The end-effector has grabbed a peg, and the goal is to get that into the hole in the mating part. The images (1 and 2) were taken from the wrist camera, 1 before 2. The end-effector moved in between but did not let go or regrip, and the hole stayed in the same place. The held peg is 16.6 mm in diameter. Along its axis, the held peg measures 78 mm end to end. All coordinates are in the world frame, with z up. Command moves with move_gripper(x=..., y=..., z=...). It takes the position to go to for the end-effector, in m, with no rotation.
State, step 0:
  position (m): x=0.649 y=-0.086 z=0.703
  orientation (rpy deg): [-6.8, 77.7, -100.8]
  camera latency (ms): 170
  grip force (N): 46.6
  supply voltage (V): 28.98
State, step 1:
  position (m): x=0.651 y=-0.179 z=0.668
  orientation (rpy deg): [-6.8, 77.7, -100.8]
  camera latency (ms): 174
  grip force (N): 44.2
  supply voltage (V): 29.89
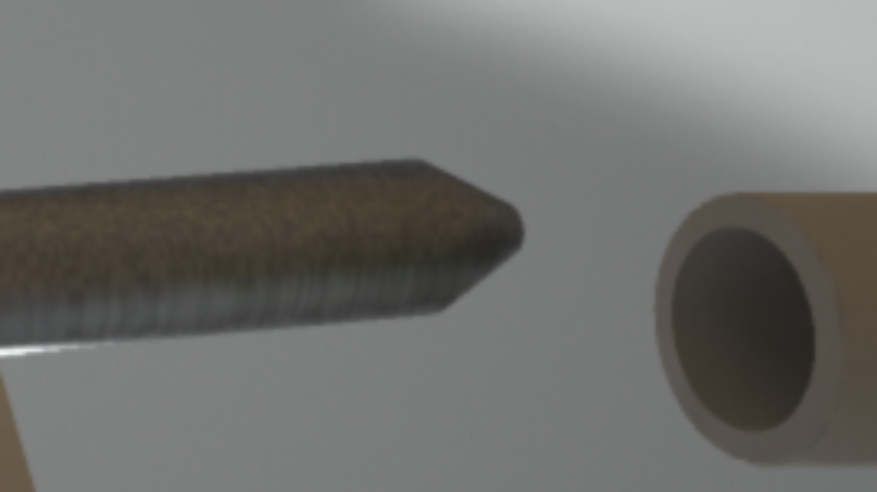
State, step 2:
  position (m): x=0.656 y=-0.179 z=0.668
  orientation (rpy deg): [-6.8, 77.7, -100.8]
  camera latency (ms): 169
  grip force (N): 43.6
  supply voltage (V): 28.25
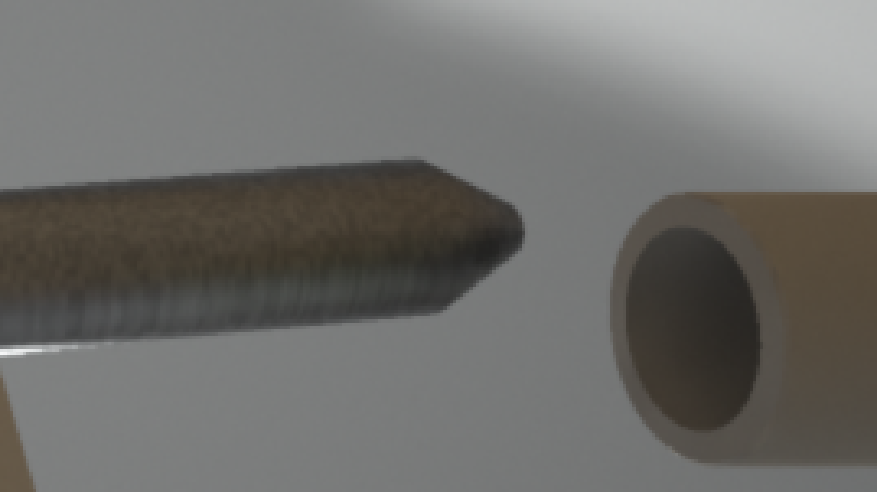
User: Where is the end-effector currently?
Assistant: x=0.656 y=-0.179 z=0.668
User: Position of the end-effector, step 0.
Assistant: x=0.649 y=-0.086 z=0.703
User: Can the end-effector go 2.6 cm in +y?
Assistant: move_gripper(x=0.656, y=-0.153, z=0.668)
